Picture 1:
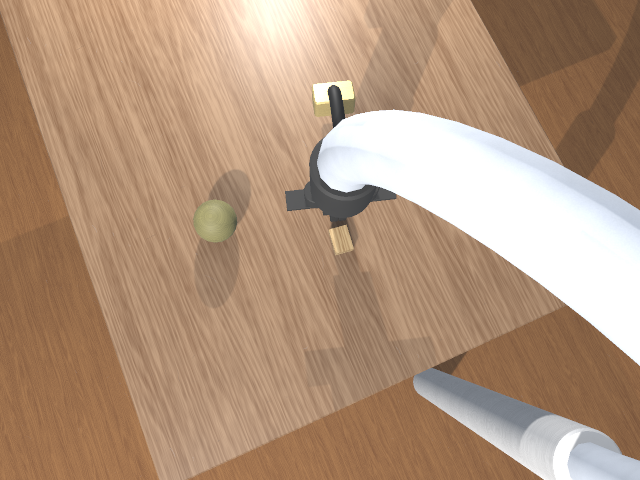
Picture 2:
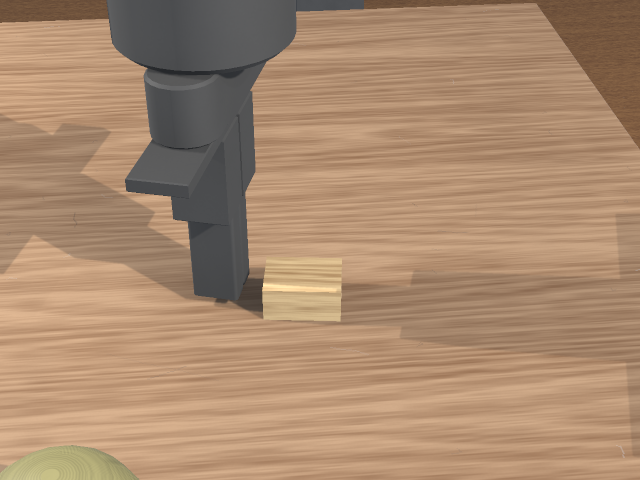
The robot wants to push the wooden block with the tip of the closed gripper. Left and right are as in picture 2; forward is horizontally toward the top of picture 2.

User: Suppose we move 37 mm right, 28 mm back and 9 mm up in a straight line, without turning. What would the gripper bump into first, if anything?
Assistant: The wooden block
